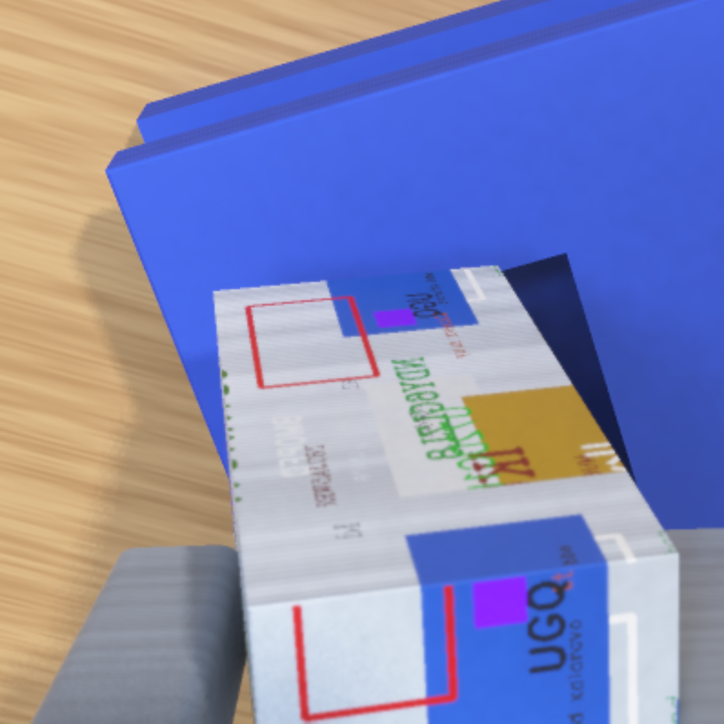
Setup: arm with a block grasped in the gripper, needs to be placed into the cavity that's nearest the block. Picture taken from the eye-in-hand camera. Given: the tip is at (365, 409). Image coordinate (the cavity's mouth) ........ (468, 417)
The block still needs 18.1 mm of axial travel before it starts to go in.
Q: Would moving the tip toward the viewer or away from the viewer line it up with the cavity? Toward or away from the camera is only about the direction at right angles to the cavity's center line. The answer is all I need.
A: Away
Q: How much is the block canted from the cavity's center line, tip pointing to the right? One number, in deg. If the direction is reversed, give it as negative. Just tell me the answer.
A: -10
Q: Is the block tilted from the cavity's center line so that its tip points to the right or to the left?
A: Left
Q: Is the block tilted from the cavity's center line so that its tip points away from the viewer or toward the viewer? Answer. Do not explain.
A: Away
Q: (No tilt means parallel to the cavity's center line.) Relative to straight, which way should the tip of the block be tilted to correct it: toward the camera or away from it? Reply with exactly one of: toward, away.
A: toward
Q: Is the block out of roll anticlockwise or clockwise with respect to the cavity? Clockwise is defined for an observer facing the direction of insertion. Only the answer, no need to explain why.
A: Clockwise
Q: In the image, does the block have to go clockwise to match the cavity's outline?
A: No.
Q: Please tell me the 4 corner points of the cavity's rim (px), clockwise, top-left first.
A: (287, 330), (566, 252), (641, 499), (377, 570)
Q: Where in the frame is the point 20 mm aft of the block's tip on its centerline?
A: (395, 506)
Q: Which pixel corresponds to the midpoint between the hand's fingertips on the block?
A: (441, 595)
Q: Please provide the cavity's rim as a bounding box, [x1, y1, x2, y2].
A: [287, 252, 641, 570]
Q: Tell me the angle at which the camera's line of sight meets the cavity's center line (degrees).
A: 27°
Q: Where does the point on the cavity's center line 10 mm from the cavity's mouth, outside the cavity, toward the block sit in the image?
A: (468, 464)
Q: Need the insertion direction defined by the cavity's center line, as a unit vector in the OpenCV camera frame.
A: [-0.04, -0.35, 0.93]
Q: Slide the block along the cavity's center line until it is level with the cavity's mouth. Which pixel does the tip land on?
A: (376, 326)
